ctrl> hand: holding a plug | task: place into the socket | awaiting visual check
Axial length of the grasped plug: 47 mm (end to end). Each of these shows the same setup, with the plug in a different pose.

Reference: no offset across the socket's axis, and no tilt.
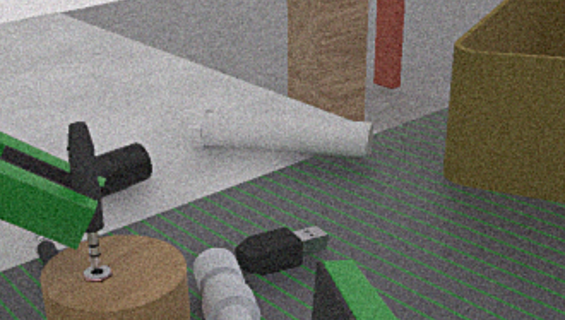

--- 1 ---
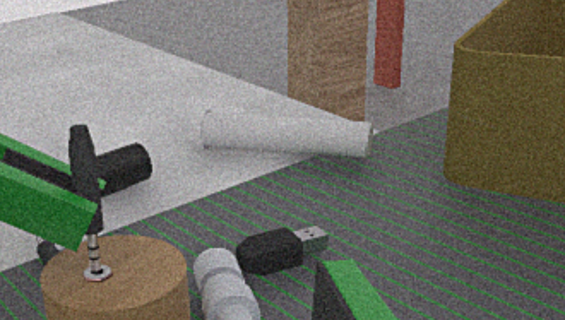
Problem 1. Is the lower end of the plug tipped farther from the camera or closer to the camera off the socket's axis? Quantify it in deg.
Closer, 2°
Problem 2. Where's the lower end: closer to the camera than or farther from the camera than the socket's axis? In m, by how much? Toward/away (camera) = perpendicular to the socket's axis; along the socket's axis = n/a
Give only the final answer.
Farther, 0.0010 m
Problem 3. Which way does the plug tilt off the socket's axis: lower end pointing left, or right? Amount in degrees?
Left, 1°
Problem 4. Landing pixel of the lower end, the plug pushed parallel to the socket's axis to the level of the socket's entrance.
(96, 270)

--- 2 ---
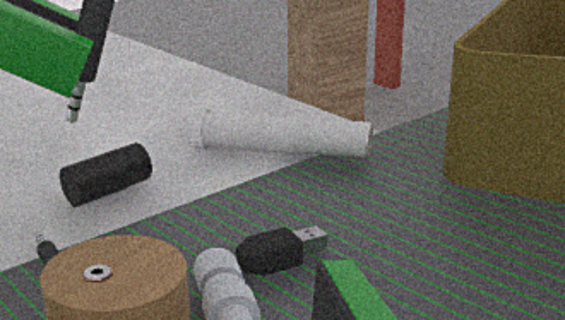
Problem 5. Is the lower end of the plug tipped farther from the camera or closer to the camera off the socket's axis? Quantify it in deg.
Farther, 11°
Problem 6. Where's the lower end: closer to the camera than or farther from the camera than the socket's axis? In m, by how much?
Closer, 0.0047 m
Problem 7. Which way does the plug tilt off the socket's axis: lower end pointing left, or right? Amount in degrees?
Left, 18°
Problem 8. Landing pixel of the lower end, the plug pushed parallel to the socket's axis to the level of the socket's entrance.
(92, 280)

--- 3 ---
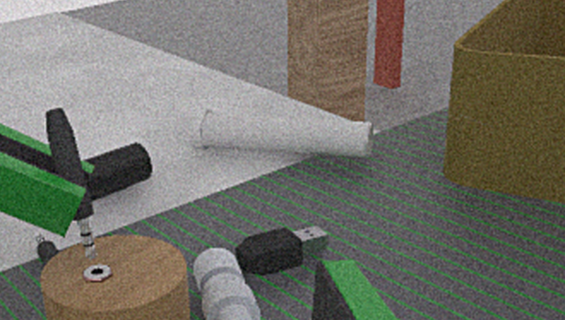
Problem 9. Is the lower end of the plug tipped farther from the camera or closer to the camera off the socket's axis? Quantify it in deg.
Closer, 8°
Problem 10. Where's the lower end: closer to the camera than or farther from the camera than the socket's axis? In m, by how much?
Closer, 0.0010 m
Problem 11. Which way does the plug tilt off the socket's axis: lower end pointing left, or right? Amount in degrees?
Right, 6°
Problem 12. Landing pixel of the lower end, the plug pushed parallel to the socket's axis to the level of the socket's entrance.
(94, 273)

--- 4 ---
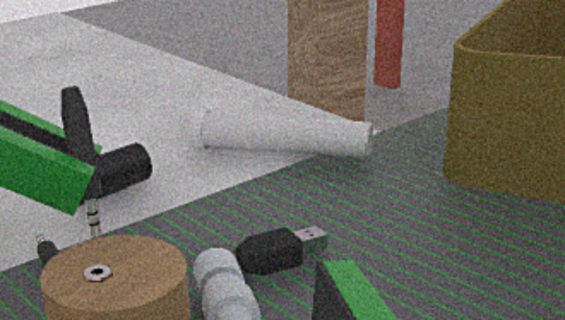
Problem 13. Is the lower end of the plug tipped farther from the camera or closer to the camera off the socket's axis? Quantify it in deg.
Closer, 2°
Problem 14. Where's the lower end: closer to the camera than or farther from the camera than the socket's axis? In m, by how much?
Farther, 0.0018 m
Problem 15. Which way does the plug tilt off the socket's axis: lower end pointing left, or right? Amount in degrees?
Right, 2°
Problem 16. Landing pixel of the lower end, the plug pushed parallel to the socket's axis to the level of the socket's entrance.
(100, 268)

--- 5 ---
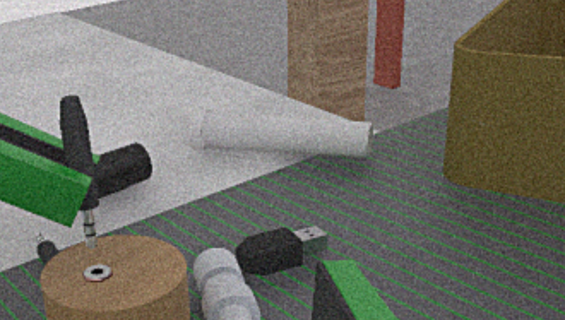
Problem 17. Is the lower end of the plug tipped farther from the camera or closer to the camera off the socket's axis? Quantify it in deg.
Closer, 1°
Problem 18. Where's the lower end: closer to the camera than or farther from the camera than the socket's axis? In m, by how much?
Closer, 0.0029 m
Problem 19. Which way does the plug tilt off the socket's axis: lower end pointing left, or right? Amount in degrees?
Right, 1°
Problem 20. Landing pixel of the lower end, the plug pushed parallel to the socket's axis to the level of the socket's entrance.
(96, 276)

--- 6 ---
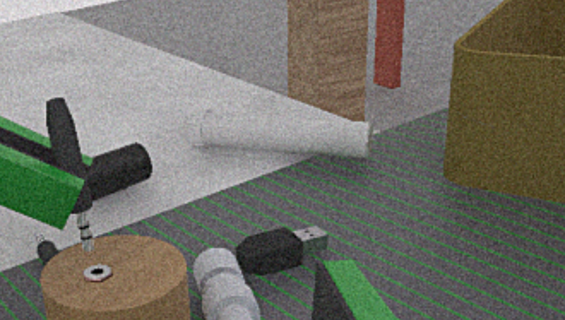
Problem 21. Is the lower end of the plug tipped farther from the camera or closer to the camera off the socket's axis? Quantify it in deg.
Closer, 3°
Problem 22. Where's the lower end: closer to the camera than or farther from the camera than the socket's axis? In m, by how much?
Closer, 0.0047 m
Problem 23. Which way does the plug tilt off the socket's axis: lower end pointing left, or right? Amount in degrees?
Right, 5°
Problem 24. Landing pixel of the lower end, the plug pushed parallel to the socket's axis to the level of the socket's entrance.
(93, 280)

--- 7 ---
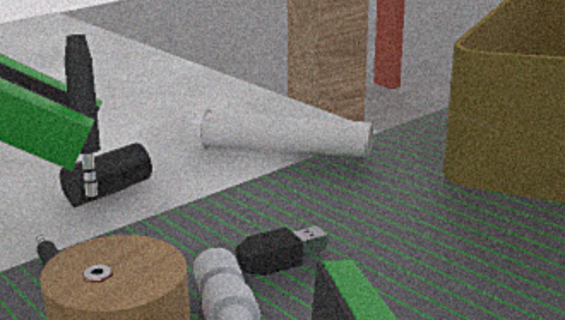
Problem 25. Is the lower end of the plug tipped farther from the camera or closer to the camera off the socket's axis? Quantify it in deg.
Closer, 5°
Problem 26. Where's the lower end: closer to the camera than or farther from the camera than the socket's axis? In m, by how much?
Closer, 0.0003 m
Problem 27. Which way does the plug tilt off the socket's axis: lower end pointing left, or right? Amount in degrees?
Left, 2°
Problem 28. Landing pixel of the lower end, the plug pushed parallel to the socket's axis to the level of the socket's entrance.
(101, 271)
